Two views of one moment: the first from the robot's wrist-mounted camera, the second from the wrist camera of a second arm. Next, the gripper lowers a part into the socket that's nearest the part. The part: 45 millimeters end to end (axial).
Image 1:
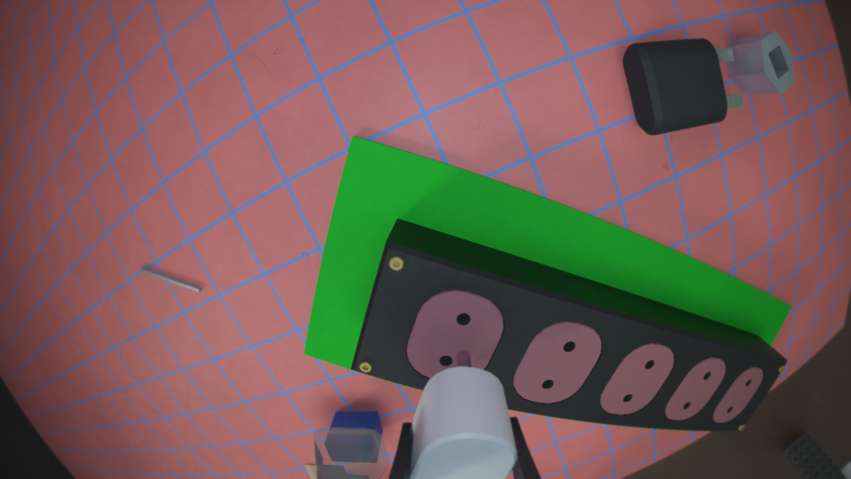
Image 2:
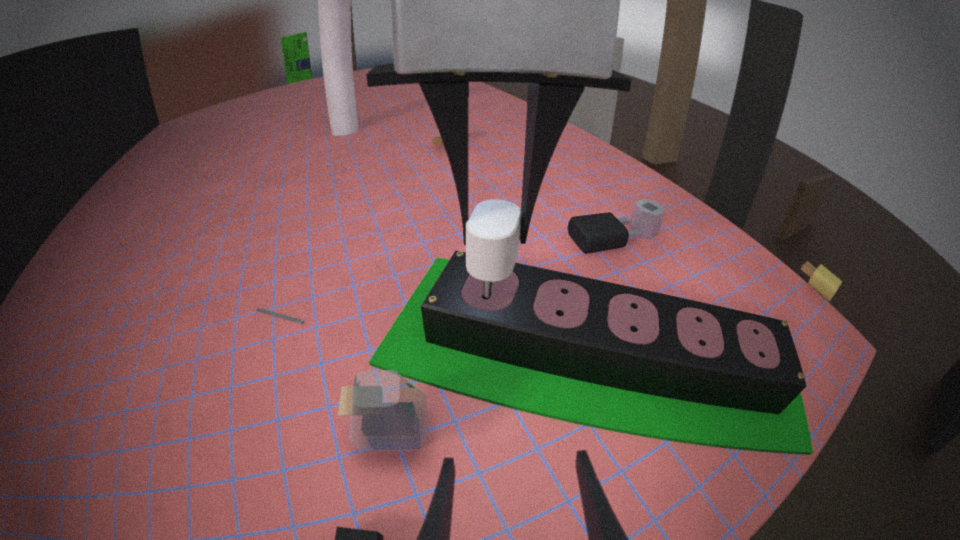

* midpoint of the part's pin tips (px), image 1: [455, 375]
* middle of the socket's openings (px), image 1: [454, 340]
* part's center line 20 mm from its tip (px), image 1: [457, 414]
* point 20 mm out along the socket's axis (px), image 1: [456, 374]
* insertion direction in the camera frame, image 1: [0.04, -0.29, 0.96]
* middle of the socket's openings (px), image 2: [490, 286]
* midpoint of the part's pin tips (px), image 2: [491, 283]
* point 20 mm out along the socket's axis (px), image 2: [491, 259]
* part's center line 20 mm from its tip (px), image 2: [493, 256]
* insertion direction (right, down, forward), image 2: [-0.01, 0.77, 0.64]
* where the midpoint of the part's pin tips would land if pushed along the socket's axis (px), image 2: [491, 295]
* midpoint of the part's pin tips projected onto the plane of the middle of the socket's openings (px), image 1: [454, 359]
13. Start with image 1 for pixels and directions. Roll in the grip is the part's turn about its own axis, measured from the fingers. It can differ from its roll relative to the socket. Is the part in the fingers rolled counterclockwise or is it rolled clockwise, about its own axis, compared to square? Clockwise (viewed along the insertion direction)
clockwise
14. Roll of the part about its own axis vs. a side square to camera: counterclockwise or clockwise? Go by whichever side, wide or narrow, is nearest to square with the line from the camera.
clockwise
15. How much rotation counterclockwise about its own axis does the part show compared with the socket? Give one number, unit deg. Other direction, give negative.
+2
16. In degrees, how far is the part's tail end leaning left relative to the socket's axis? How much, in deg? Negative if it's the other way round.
0
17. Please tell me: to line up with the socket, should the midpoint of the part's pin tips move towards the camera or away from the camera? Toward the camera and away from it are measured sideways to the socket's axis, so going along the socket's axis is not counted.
towards
